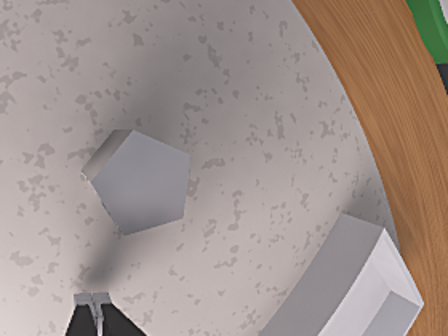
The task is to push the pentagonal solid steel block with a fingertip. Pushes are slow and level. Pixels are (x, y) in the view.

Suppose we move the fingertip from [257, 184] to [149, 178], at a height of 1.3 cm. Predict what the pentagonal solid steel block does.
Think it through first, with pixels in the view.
In the view, it goes mostly left.
The center of mass is at [133, 178].
The push's line passes through the center of mass.
Pushing left, through the center of mass, slides it with almost no turn.
Answer: It slides along with almost no turn.
